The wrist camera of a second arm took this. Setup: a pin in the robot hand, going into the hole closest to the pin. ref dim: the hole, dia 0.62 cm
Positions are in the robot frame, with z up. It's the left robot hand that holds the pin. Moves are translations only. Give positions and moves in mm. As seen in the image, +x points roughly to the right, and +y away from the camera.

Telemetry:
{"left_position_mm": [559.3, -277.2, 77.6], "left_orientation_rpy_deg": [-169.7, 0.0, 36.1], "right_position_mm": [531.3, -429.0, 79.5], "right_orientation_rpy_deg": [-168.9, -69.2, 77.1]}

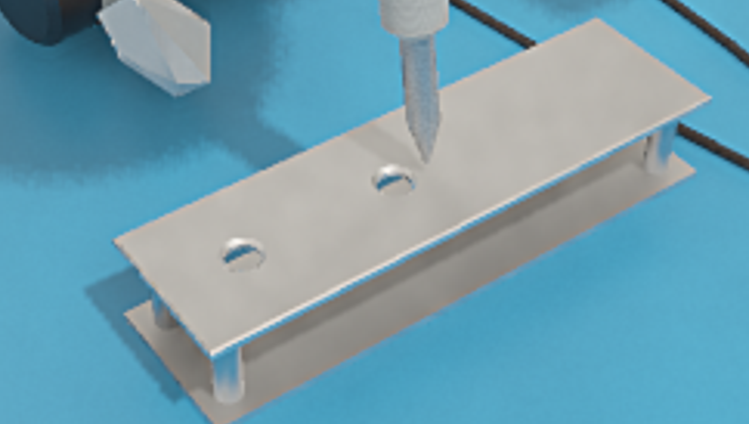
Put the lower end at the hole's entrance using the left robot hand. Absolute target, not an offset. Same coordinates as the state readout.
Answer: [553.6, -279.2, 75.5]
